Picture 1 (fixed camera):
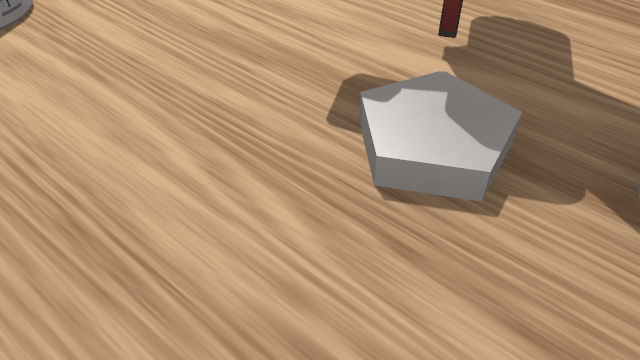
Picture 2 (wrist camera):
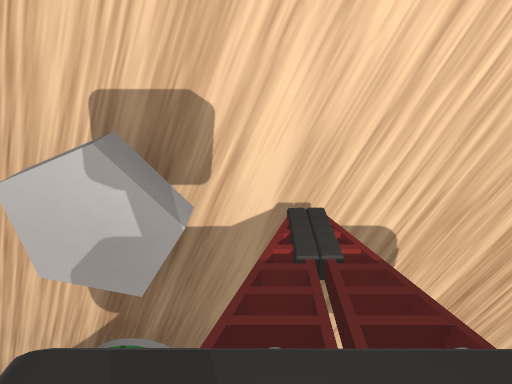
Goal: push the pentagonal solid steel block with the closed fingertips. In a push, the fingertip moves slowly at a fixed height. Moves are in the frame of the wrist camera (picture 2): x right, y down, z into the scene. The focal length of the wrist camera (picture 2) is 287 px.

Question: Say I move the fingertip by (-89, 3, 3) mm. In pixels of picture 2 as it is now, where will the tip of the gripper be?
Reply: (105, 224)

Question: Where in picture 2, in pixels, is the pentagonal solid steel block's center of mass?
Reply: (102, 221)

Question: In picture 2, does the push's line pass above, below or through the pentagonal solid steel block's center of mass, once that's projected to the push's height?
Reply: Through it

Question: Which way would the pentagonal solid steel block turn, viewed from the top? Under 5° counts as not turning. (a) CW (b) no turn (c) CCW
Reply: b

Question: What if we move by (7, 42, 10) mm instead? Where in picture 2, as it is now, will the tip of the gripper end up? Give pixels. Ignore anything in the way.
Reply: (316, 304)
